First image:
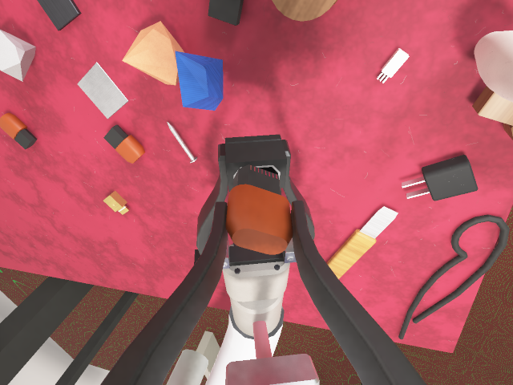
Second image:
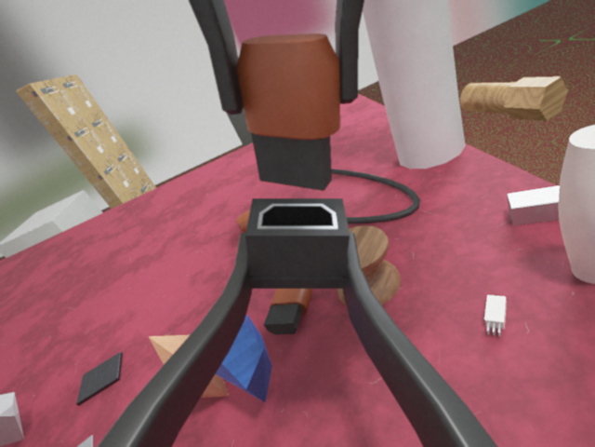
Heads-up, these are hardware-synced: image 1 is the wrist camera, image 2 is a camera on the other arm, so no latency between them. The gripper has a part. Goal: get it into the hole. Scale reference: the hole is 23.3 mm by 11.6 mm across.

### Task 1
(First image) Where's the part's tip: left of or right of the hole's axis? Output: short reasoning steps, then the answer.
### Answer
Tip at [259, 177], hole at [256, 176]
Gap along the axis ≈ 10.2 mm
Pushed straight in, it lands at [257, 165]
Its miss has a component of 1.9 px right
Scale that way ≈ 1.85 px/mm
Offset = 1.9 / 1.85 = 1.0 mm
Answer: Right
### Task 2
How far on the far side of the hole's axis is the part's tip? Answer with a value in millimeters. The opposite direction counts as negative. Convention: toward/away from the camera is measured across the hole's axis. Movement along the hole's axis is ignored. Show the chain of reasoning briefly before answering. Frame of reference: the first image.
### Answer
The first image: tip at [259, 177], hole at [256, 176]
The second image: tip at [298, 177], hole at [297, 215]
Let g be the gap along the axis, d the offset away from the first image's camera, and s the offset to the right in the first image
s ≈ 1.0 mm
In the first image it looks 0.9 mm out along the axis: 0.64 g + 0.77 d = 0.9
In the second image it looks 12.6 mm out along the axis: 0.8 g - 0.59 d + 0.06 s = 12.6
Solving: g = 10.3 mm, d = -7.4 mm
Answer: -7.4
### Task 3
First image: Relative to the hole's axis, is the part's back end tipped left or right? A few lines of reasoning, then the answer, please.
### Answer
Tip at [259, 177]
30 mm back along its center line: [259, 221]
If it were straight, that would be at [266, 222]
The difference has a component of 6.3 px left
At about 2.32 px/mm, that's 6.3 / 2.32 = 2.7 mm
Its back end leans asin(2.7 / 30) = 5° that way, so its tip points right
Answer: Left
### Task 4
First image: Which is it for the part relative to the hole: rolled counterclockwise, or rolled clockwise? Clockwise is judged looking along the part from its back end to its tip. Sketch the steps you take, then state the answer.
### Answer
Across its tip, its midline runs from [237, 170] to [279, 184]
Matched to the hole, that would run from [236, 177] to [281, 177]
So it's rolled about 25° clockwise
Answer: Clockwise
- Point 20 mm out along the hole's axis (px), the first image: [260, 201]
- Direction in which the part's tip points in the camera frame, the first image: [0.00, -0.67, 0.74]
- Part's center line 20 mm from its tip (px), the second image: [291, 118]
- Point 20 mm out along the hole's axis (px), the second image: [297, 161]
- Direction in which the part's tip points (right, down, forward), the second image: [0.09, 0.80, 0.59]
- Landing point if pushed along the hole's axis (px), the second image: [298, 203]
